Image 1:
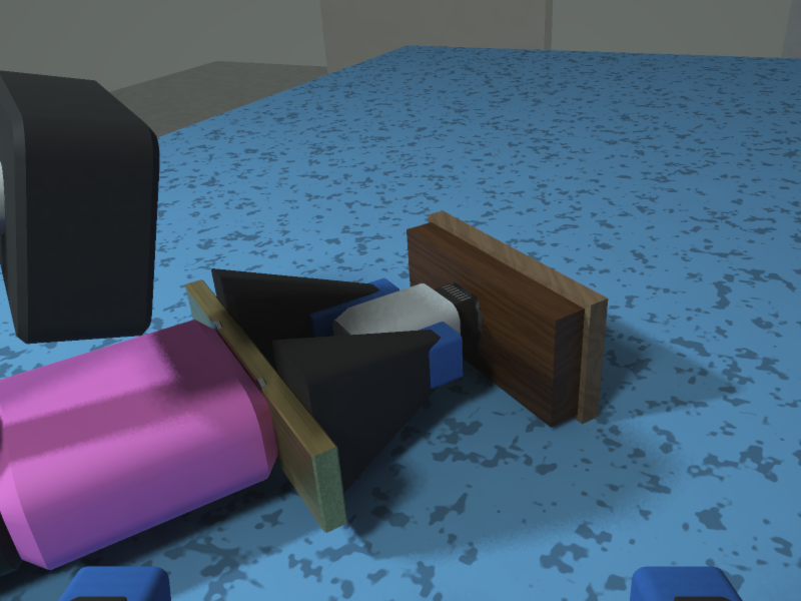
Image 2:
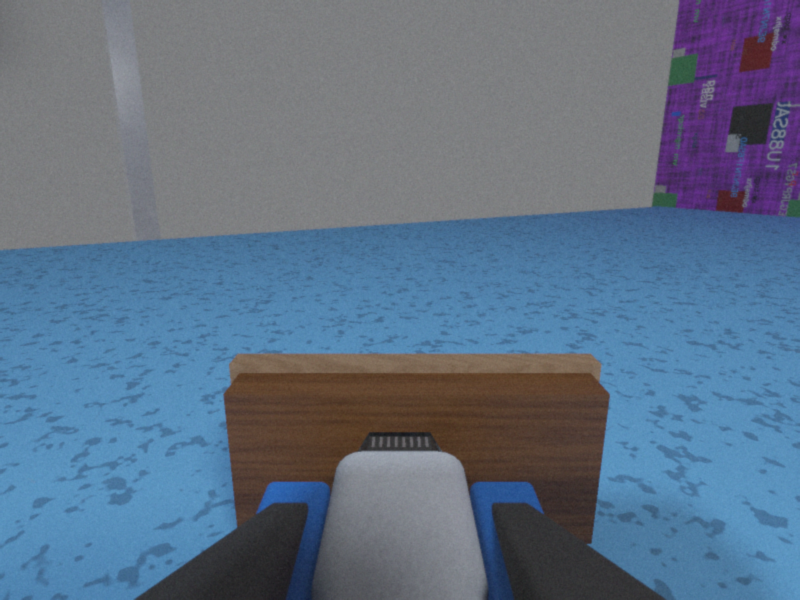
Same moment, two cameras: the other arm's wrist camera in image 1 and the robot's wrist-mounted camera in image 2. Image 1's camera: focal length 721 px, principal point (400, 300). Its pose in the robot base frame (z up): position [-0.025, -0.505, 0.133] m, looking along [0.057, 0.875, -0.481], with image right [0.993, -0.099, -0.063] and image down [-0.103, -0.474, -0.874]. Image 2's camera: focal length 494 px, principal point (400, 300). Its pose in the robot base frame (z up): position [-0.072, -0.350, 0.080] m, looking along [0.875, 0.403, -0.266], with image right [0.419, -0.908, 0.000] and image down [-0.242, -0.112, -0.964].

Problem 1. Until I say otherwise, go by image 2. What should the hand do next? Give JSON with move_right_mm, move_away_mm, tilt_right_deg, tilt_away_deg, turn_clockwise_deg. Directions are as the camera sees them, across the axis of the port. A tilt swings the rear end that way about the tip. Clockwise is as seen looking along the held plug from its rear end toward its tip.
{"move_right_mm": -0.1, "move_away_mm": 0.0, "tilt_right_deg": 0, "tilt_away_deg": 0, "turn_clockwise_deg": 0}
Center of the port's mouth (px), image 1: (465, 305)
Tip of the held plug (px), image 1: (462, 306)
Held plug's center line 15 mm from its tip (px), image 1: (421, 321)
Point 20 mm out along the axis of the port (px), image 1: (410, 325)
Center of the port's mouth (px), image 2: (399, 457)
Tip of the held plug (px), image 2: (400, 461)
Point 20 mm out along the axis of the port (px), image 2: (399, 529)
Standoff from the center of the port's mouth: 1 mm
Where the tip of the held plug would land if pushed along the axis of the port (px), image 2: (400, 457)
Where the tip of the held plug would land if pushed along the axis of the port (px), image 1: (465, 305)
